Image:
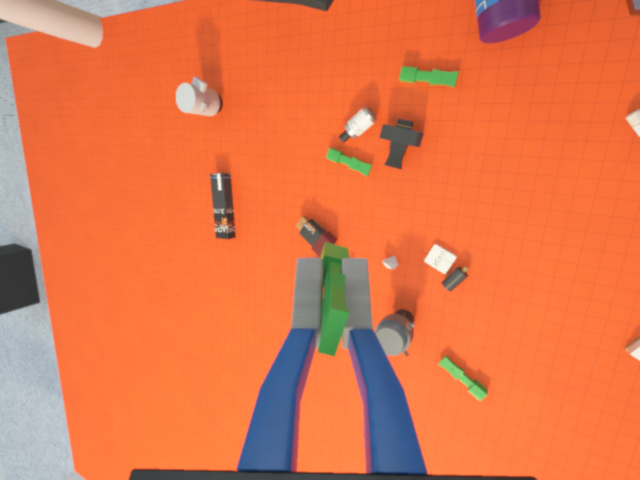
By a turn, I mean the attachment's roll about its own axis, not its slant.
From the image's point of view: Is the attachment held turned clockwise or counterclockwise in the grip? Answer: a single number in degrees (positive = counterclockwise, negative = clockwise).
-15
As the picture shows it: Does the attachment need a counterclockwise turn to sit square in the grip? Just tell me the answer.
yes
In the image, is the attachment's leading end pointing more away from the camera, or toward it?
away
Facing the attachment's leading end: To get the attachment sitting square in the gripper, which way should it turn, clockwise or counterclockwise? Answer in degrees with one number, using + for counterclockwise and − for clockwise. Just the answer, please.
-15
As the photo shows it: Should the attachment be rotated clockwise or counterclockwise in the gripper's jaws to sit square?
counterclockwise
